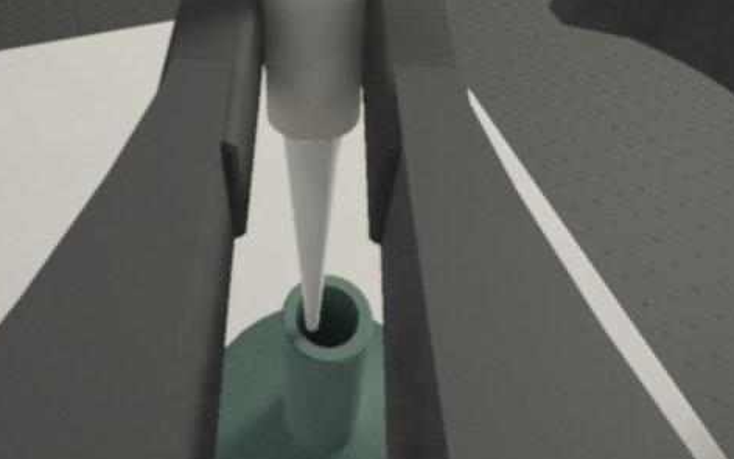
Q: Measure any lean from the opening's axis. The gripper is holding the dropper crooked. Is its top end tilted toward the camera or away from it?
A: away
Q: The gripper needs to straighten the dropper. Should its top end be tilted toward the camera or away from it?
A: toward
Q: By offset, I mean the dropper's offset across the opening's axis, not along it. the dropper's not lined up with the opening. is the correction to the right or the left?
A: to the right
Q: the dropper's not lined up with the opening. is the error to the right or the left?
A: to the left
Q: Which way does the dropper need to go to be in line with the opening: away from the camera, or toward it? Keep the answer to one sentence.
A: It needs to go away from the camera.
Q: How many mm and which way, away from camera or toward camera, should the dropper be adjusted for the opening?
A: 2.2 mm away from the camera.
